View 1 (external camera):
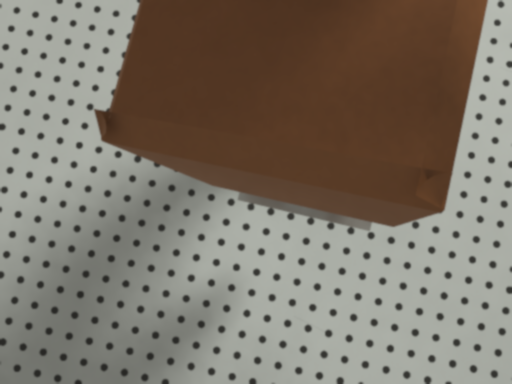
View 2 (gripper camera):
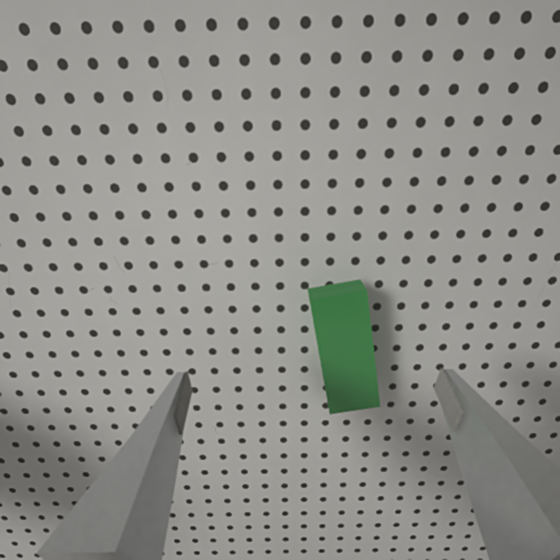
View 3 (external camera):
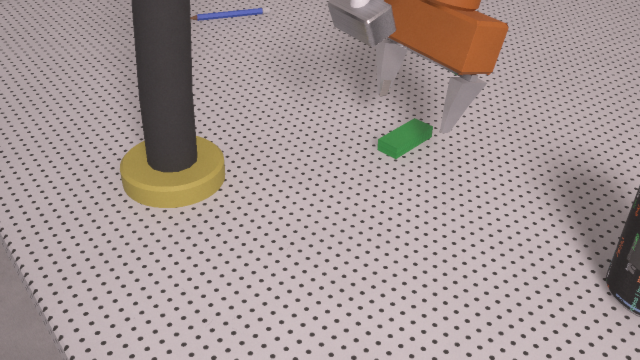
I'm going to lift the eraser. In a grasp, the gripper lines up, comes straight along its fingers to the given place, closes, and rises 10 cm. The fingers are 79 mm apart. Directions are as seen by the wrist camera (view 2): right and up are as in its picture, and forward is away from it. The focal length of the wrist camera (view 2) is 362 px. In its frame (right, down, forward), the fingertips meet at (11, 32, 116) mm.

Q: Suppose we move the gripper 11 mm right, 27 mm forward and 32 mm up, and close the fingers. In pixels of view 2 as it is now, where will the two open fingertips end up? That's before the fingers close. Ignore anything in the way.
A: (236, 281) and (436, 279)

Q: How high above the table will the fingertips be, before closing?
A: 10 mm

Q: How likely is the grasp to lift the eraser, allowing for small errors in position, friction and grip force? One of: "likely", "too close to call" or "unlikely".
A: too close to call

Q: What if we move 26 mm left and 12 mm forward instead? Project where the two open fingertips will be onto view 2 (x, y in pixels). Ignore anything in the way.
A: (123, 371) and (347, 369)

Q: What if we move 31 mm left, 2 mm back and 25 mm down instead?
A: (89, 461) and (339, 458)

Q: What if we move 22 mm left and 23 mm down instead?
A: (122, 453) and (368, 450)
